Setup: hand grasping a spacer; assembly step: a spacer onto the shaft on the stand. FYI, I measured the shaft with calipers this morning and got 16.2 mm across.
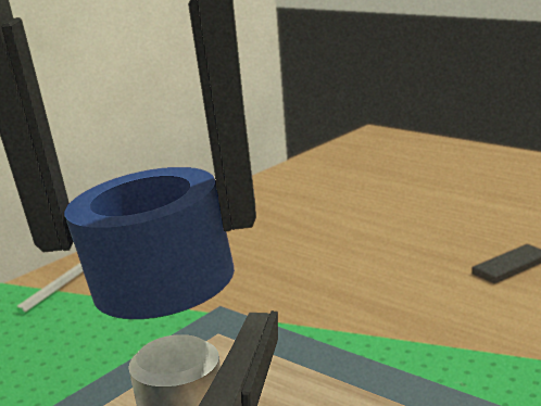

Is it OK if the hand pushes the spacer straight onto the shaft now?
No. Swing the spacer's top 5 degrees right, pivoting on its leading end. Shift the spacer 1 mm left and 4 mm toward the camera. Then push it straight on.
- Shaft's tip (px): (172, 353)
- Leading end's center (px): (164, 283)
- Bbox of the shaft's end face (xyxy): [136, 334, 209, 373]
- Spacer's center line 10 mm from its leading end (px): (150, 231)
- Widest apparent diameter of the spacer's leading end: 144 px
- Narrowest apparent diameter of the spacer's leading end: 61 px
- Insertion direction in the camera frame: [0.07, 0.86, 0.51]
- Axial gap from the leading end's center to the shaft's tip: 12 mm
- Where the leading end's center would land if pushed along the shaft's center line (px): (174, 342)
